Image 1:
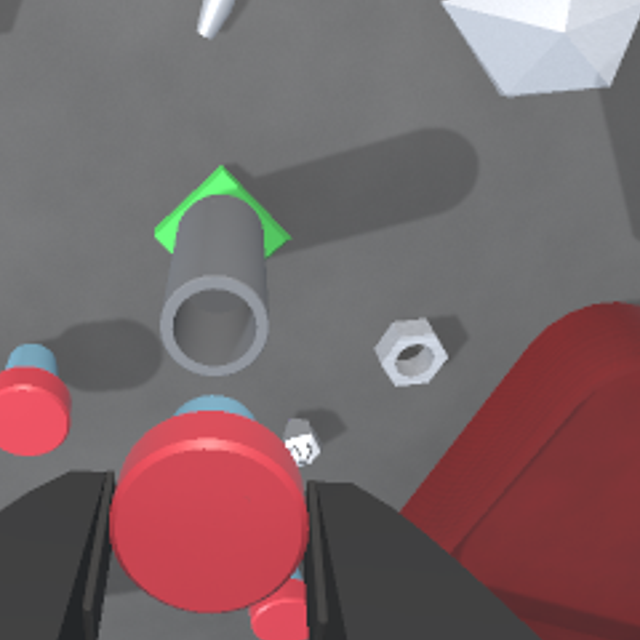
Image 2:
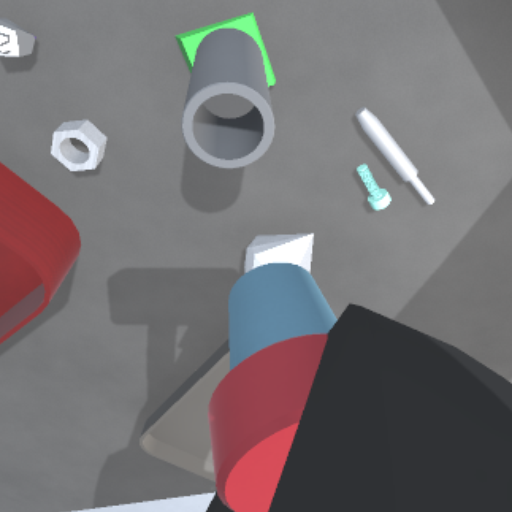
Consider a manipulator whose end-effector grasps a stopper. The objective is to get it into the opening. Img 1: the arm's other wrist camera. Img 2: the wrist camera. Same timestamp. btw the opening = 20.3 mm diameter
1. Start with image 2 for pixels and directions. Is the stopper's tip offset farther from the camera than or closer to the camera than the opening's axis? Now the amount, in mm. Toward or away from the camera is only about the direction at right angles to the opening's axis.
Farther, 5.3 mm
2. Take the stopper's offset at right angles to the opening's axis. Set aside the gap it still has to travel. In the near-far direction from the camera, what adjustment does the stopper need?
Move it nearer the camera.
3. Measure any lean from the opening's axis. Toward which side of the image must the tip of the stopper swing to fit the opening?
Right
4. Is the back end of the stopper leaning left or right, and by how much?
Right, 8°
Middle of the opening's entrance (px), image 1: (214, 328)
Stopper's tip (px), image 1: (213, 439)
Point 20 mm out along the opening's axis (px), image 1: (212, 366)
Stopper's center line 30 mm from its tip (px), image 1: (208, 522)
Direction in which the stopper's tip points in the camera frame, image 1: [0.08, -0.44, 0.89]
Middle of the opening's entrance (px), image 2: (228, 127)
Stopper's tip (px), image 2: (272, 296)
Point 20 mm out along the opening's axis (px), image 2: (228, 158)
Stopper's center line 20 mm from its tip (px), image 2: (298, 387)
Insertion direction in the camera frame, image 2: [-0.11, -0.52, 0.85]
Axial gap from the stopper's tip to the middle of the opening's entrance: 66.9 mm
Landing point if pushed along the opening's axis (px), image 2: (257, 143)
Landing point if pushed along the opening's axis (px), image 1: (220, 290)
